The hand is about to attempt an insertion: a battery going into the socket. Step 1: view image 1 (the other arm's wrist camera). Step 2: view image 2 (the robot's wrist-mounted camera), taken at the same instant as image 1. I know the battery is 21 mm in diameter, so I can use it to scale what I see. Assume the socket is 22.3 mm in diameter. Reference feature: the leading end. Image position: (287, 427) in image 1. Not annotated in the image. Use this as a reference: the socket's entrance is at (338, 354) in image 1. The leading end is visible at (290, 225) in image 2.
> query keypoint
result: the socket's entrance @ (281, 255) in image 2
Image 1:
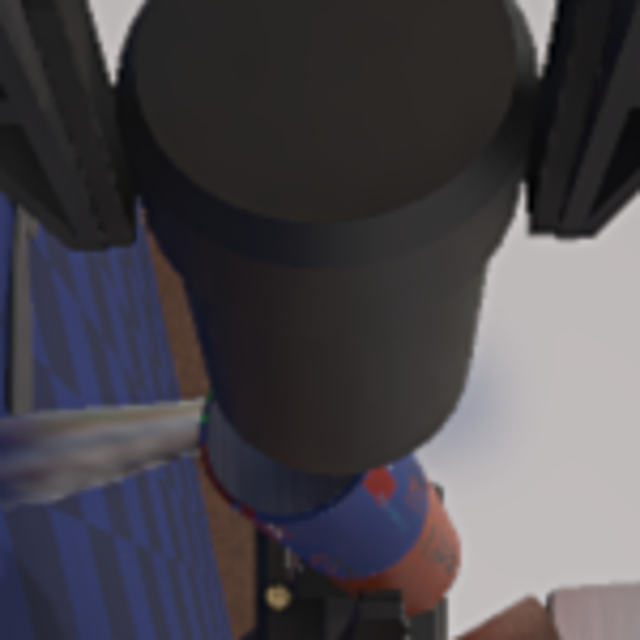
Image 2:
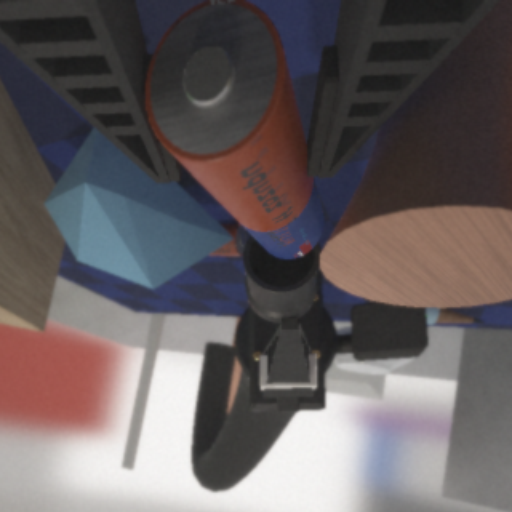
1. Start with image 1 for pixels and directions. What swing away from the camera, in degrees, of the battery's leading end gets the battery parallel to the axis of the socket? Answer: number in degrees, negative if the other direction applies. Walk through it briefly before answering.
Leading end at (287, 427)
50 mm back along its center line: (379, 532)
If it were straight, that would be at (311, 595)
The difference has a component of 51.7 px away from the camera
At about 5.97 px/mm, that's 51.7 / 5.97 = 8.7 mm
Its tail end leans asin(8.7 / 50) = 10° that way, so its leading end points toward the camera
Final answer: +10
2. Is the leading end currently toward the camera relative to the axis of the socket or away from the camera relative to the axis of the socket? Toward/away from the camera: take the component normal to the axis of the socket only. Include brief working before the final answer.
Image 1: leading end at (287, 427), socket at (338, 354)
Image 2: leading end at (290, 225), socket at (281, 255)
Let g be the gap along the axis, d the offset away from image 1's camera, and s the offset to the right in image 1
s ≈ -5.9 mm
In image 1 it looks 7.1 mm out along the axis: 0.56 g - 0.83 d - 0.04 s = 7.1
In image 2 it looks 2.6 mm across the axis (right is positive): -1.0 d - 0.05 s = 2.6
Solving: g = 8.8 mm, d = -2.3 mm
Final answer: toward
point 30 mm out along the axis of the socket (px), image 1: (344, 493)
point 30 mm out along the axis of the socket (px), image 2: (282, 203)
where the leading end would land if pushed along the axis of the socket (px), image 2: (289, 238)
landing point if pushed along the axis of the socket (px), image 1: (280, 380)
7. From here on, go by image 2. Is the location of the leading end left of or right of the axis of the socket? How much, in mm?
right, 2.5 mm
